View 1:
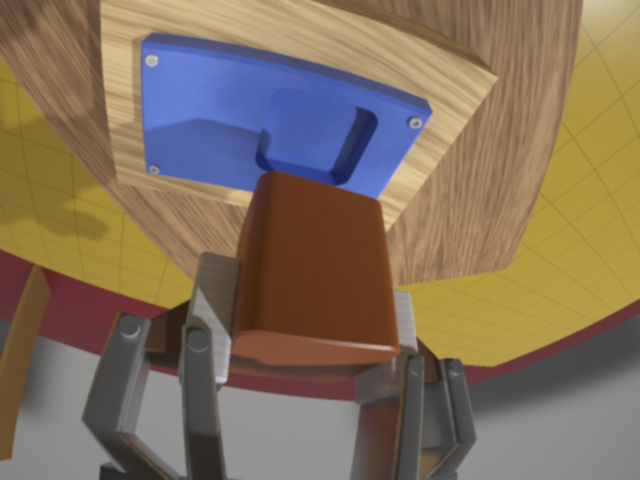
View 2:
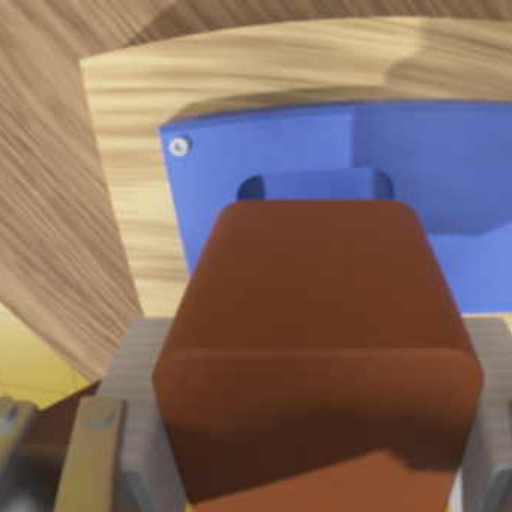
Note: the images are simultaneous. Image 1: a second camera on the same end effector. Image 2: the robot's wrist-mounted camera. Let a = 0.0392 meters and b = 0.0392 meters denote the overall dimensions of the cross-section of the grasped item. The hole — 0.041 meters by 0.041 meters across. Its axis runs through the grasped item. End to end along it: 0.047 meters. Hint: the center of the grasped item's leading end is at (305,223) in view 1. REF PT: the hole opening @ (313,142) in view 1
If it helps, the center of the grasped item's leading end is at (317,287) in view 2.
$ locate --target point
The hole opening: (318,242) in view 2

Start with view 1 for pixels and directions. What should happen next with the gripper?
Twist the grasped item 4 degrees counterclockwise, as seen from its back end. Move the grasped item 1.8 mm right and 6.2 mm to the near side. Then slide it straight in.

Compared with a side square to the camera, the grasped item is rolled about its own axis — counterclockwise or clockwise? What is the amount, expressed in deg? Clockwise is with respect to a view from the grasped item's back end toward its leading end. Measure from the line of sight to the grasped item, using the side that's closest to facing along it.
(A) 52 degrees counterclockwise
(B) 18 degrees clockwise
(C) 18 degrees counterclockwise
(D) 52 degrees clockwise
B
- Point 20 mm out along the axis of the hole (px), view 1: (312,177)
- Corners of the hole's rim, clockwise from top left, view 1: (273,84), (383,114), (344,188), (252,168)
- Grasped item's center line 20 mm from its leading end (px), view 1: (304,276)
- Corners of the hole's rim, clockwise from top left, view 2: (233,177), (393,166), (393,301), (254,309)
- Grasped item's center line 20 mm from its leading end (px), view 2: (317,347)
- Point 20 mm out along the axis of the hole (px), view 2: (319,278)
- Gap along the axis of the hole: 35.4 mm
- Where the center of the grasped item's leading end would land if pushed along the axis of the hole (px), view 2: (317,220)
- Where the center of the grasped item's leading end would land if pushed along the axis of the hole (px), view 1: (308,154)

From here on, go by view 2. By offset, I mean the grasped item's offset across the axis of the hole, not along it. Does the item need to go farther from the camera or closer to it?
Farther from the camera, by 6.4 mm.

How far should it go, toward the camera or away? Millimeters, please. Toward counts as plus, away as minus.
-6.4 mm
